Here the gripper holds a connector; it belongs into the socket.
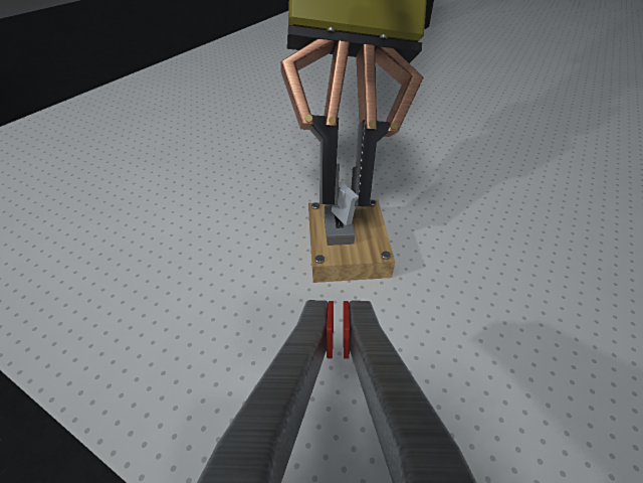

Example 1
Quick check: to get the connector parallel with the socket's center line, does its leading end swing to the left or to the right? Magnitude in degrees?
7° right

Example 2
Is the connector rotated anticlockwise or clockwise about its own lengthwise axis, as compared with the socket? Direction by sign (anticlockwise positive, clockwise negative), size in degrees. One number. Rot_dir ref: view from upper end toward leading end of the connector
31

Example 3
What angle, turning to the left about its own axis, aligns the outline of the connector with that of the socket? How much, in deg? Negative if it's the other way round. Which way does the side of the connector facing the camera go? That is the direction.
31

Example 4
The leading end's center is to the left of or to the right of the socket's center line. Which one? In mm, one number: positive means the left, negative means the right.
-1.7

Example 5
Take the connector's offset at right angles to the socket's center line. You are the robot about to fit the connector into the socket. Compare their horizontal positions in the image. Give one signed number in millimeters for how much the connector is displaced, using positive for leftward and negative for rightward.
-1.7 mm

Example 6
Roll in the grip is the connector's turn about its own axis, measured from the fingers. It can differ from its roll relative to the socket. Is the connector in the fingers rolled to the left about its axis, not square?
no
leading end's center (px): (341, 217)
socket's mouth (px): (338, 219)
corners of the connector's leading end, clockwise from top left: (331, 211), (336, 209), (351, 223), (345, 226)
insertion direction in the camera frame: [-0.01, 0.69, 0.72]
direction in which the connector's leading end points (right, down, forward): [-0.13, 0.73, 0.67]

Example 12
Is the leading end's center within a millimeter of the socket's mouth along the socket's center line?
yes
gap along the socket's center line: 1.0 mm
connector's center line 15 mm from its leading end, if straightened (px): (341, 201)
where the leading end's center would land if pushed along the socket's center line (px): (341, 218)
